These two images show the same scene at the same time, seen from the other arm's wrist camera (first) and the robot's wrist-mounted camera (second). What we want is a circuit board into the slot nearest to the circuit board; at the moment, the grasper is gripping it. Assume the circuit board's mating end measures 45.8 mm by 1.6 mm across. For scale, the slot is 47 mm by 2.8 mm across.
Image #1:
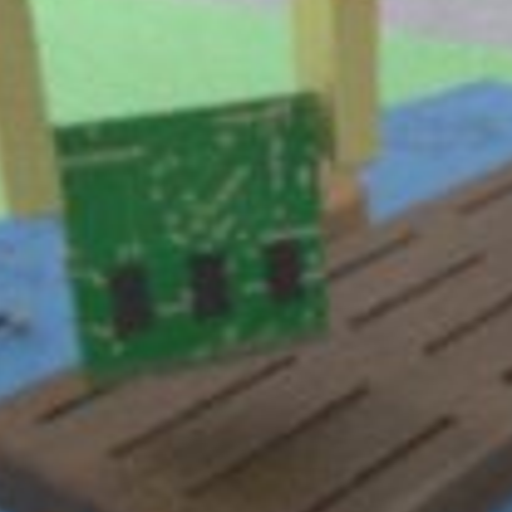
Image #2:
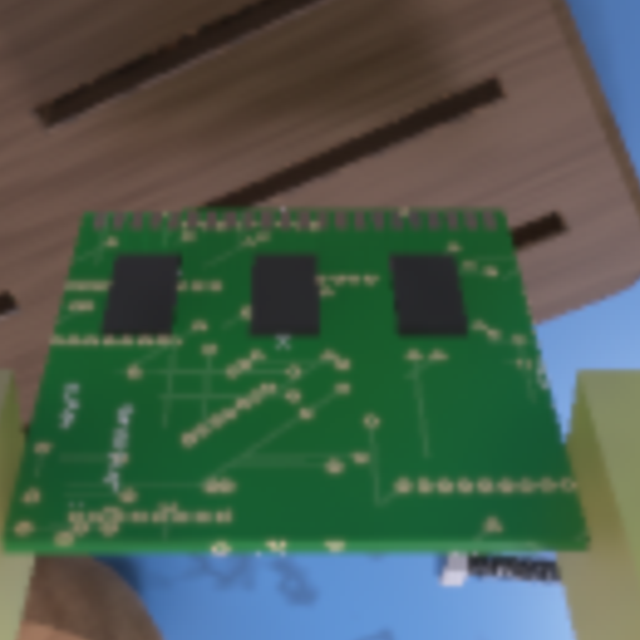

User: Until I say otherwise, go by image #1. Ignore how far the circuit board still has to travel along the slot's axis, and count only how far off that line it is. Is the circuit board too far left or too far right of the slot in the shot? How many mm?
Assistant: Right, 1.2 mm
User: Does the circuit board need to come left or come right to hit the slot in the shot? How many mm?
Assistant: Left, 1.2 mm
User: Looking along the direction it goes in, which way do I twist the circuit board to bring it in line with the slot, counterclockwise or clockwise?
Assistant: Twist it 27° counterclockwise.
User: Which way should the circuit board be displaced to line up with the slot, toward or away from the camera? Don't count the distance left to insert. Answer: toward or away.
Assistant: toward
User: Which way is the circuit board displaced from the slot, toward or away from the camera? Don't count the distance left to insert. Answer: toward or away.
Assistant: away
